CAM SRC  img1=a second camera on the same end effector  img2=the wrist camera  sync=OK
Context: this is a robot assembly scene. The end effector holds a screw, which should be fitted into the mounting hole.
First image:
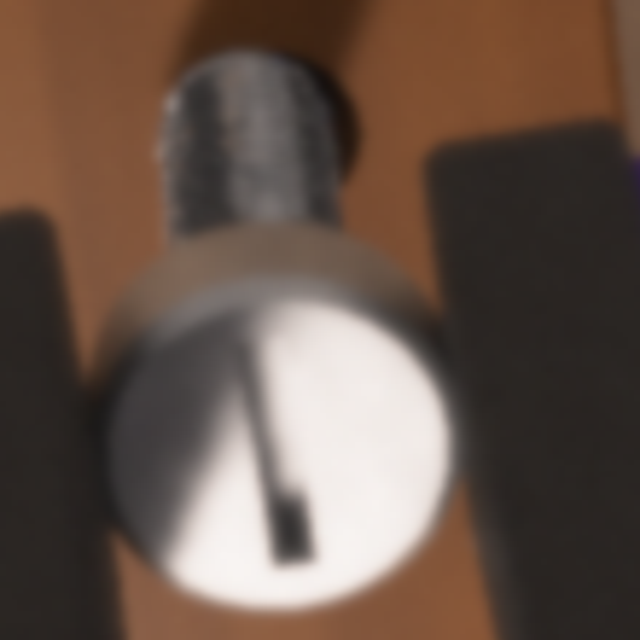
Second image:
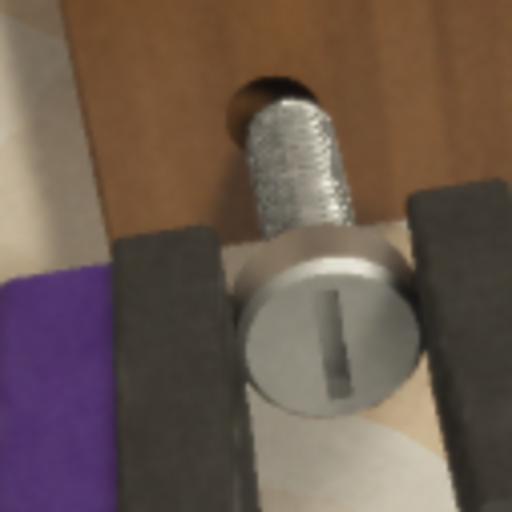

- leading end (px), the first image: x=244, y=128
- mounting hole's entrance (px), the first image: x=270, y=137
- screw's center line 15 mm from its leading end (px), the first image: x=263, y=315
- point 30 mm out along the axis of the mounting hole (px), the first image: x=337, y=508
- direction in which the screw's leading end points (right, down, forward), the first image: [-0.10, -0.46, 0.88]
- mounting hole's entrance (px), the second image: x=273, y=117
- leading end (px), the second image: x=289, y=136
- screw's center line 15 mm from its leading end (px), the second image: x=314, y=256
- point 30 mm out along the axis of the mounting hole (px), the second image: x=313, y=387
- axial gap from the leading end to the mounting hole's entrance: 1.2 mm
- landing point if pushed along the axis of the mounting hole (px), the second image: x=288, y=127
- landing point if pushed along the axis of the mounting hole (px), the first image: x=242, y=116

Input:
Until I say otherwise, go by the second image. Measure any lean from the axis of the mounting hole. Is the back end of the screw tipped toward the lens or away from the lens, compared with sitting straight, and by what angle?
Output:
Toward the lens, 2°

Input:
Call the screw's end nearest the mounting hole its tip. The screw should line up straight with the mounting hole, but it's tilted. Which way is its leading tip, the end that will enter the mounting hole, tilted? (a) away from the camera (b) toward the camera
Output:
a

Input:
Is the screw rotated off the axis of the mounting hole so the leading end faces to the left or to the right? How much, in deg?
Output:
1 degree left

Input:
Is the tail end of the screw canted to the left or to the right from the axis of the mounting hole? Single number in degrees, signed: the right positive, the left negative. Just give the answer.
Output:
1

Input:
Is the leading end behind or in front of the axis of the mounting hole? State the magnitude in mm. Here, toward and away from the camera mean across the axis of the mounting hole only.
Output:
0.9 mm behind

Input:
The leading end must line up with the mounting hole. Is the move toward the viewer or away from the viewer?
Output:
toward

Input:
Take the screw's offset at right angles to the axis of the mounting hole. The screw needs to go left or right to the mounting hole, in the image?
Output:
Left
